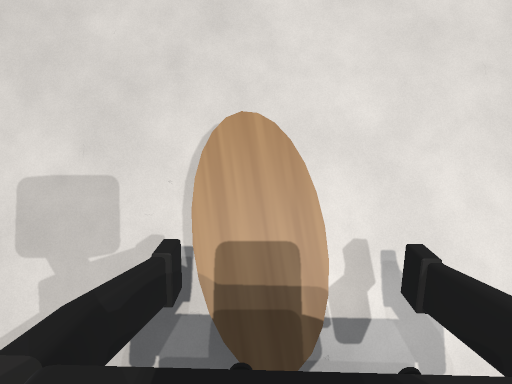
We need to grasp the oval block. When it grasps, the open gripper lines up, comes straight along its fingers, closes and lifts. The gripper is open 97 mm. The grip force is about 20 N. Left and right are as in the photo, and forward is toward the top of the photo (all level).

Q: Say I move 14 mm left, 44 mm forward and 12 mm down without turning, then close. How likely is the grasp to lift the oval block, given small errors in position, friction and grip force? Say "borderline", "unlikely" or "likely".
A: likely

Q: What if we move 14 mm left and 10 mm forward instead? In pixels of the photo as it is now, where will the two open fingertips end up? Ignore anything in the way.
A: [151, 241] and [368, 246]

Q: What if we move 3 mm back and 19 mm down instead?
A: [189, 270] and [387, 274]
